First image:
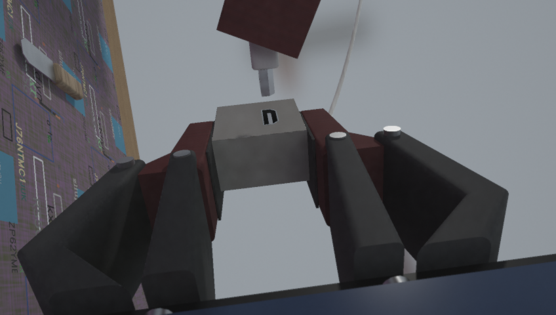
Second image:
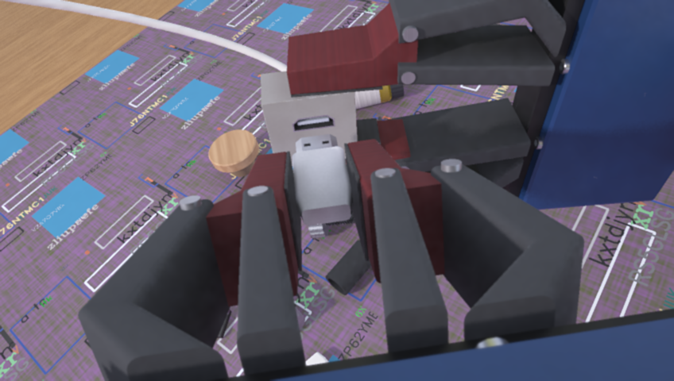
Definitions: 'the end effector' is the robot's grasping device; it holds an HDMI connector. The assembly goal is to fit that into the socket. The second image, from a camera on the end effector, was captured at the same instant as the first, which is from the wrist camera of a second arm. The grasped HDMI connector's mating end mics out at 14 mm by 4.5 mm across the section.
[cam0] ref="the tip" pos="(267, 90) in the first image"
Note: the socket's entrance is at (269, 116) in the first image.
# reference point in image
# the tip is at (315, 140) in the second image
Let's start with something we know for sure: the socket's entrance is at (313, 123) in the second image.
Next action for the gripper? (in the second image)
It's lined up and straight, so guide it straight in.
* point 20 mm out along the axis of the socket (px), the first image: (264, 59)
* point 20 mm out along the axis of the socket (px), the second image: (318, 160)
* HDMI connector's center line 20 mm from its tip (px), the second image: (321, 181)
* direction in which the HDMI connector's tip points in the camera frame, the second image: [-0.12, -0.72, 0.68]
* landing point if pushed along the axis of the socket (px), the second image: (313, 123)
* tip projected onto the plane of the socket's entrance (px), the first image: (269, 116)
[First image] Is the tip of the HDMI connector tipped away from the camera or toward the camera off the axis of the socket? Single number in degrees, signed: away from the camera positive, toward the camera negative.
0.0
